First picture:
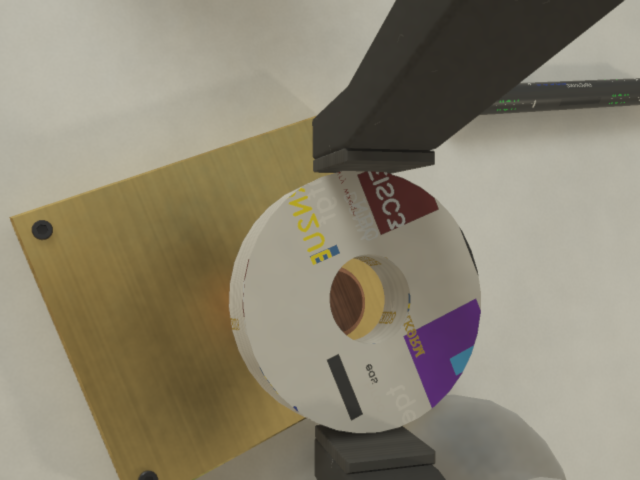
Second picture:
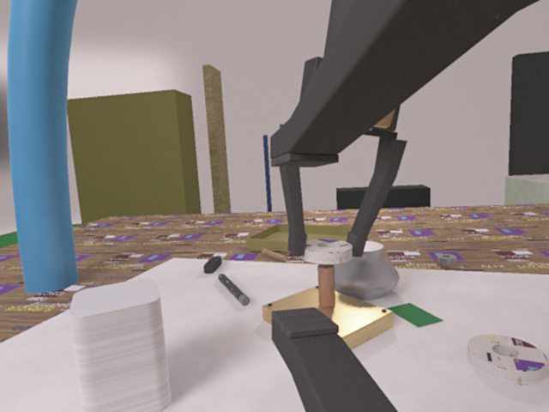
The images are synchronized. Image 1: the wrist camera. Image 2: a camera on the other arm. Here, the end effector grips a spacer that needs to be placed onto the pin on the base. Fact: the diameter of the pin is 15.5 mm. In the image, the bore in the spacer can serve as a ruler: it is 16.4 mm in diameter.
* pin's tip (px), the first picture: [334, 301]
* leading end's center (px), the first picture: [347, 299]
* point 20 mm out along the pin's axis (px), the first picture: [378, 296]
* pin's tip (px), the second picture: [325, 264]
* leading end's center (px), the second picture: [325, 256]
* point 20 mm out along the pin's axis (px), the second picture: [324, 243]
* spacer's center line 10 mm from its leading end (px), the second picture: [325, 245]
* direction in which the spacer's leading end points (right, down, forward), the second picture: [0.01, 0.99, 0.15]
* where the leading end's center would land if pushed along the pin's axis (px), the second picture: [325, 264]
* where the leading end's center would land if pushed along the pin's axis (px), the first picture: [331, 300]
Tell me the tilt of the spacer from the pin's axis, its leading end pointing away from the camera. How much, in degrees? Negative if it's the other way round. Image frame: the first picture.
1
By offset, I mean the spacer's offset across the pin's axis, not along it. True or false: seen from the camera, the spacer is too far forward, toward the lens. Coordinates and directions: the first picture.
True
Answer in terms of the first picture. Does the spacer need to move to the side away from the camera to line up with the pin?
Yes
